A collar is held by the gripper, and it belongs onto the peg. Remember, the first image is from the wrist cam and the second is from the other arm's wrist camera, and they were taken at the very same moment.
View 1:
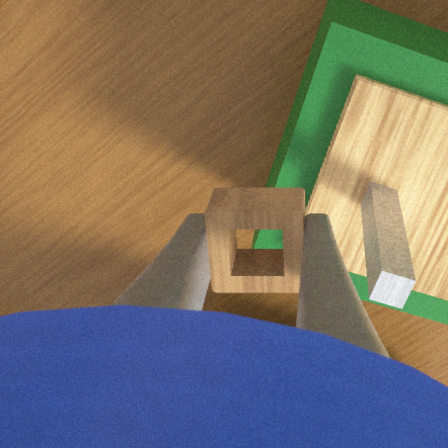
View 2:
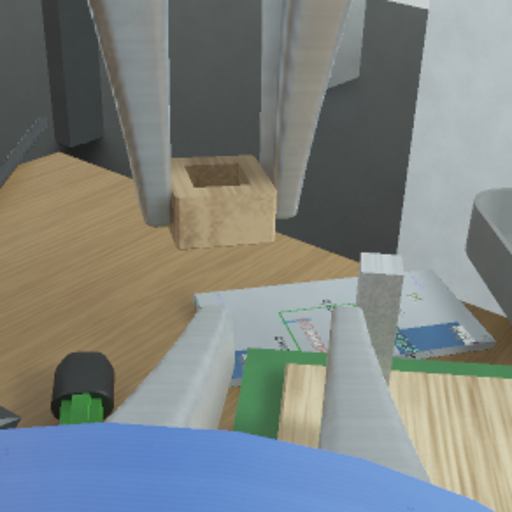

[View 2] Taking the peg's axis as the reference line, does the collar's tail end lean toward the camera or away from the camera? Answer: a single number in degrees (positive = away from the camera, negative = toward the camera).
0
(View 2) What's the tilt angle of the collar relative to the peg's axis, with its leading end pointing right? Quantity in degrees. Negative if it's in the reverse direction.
0
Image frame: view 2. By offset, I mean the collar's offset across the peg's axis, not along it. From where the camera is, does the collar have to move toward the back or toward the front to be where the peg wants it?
front
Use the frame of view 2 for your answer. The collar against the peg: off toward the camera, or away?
away
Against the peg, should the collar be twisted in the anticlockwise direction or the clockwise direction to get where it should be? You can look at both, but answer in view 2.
clockwise
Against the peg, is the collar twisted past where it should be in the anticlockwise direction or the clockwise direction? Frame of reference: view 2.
anticlockwise
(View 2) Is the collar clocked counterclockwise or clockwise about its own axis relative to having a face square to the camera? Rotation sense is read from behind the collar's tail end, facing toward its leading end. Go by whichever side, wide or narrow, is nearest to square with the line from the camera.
counterclockwise
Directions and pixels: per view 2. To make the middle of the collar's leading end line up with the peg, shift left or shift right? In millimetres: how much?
33 mm right
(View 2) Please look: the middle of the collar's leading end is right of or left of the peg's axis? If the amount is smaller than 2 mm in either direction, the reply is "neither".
left
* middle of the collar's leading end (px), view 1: x=261, y=227
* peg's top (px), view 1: x=392, y=290
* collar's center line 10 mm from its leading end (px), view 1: x=256, y=251
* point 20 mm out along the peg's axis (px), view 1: x=400, y=346
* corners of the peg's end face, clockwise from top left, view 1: x=382, y=270, x=415, y=280, x=402, y=308, x=368, y=299
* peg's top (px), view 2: x=382, y=263
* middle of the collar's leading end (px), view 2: x=217, y=225
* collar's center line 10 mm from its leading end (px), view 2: x=217, y=178
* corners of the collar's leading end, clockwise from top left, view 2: x=161, y=208, x=252, y=203, x=275, y=243, x=176, y=251
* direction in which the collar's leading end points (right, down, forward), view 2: [-0.10, 0.85, 0.52]
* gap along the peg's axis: 2 mm
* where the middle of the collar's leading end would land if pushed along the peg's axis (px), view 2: x=216, y=234
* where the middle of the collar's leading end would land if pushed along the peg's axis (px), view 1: x=261, y=222
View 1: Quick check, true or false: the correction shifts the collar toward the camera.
False
